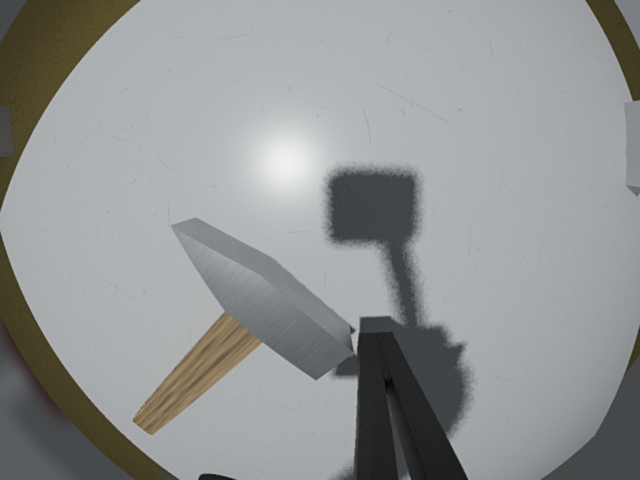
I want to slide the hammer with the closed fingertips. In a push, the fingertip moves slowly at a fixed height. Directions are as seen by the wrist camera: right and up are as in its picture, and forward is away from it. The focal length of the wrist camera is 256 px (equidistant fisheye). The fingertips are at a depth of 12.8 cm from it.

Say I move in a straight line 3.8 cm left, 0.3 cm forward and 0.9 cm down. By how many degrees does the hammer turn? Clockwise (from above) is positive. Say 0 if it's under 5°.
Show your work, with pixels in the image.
The push goes from (374, 341) to (303, 355).
In the image, it goes mostly left.
The center of mass is at (259, 318). Projected to the push's height, it's at (255, 326).
The push's line passes below the center of mass.
Pushing left, below the center of mass, turns it clockwise.
Answer: 19

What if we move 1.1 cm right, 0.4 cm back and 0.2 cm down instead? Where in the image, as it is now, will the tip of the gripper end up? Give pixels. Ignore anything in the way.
(396, 345)

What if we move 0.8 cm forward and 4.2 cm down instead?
(367, 395)
